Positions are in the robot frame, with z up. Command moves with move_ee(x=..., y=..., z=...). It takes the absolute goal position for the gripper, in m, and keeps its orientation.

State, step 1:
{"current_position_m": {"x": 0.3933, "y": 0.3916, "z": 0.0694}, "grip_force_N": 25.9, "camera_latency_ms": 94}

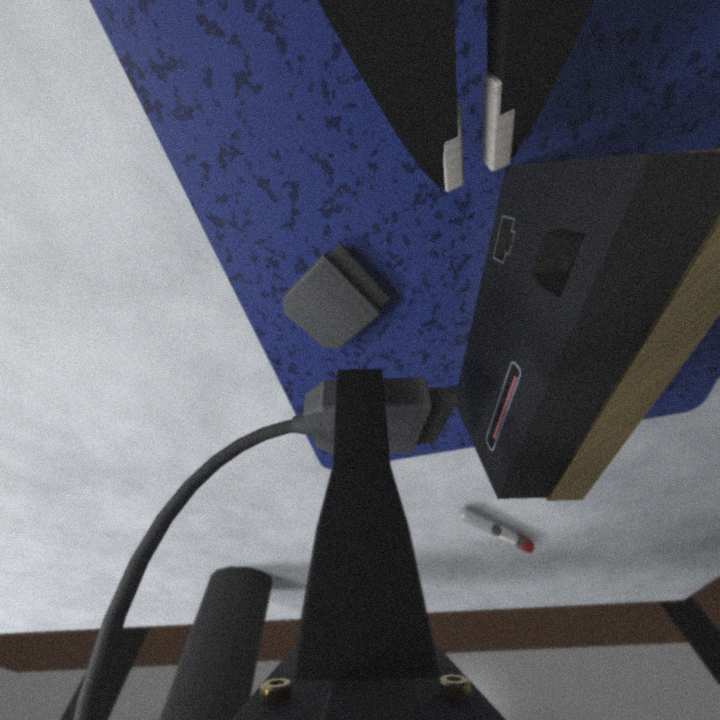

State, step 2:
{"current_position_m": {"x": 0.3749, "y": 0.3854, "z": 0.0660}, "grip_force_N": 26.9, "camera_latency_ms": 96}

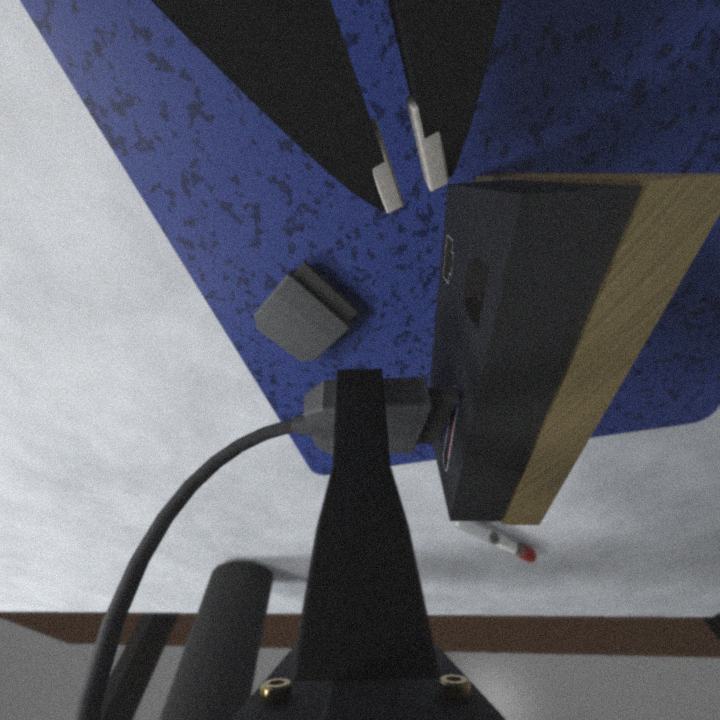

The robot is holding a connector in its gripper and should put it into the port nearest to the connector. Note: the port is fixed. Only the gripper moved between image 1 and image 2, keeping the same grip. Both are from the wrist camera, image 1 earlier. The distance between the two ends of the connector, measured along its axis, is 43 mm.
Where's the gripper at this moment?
{"x": 0.3749, "y": 0.3854, "z": 0.0660}
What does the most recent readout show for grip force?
26.9 N
